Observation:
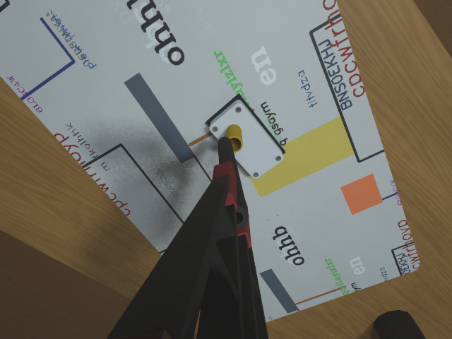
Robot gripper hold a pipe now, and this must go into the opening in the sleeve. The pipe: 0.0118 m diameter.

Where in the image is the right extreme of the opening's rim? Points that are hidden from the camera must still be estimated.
(241, 144)
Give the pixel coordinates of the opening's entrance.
(234, 144)
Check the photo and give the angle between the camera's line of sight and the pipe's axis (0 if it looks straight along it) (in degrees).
17
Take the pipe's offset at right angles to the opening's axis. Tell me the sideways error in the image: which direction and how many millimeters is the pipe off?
Left, 8.1 mm
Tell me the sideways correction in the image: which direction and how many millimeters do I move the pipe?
Right, 8.1 mm
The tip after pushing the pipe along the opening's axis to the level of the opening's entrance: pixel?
(224, 140)
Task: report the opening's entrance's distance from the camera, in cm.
23.5 cm
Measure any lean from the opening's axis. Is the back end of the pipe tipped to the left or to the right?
right
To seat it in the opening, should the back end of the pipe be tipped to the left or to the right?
left
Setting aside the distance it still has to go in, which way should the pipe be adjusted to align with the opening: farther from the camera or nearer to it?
Farther
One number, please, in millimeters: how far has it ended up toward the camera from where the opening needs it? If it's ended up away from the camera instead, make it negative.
+3.9 mm
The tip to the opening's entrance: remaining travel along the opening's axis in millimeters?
8.5 mm
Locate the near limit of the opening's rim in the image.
(234, 137)
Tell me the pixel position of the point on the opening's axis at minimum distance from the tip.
(234, 148)
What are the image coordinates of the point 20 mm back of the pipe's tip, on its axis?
(225, 150)
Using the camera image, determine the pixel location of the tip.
(224, 143)
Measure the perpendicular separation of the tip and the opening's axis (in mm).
9.1
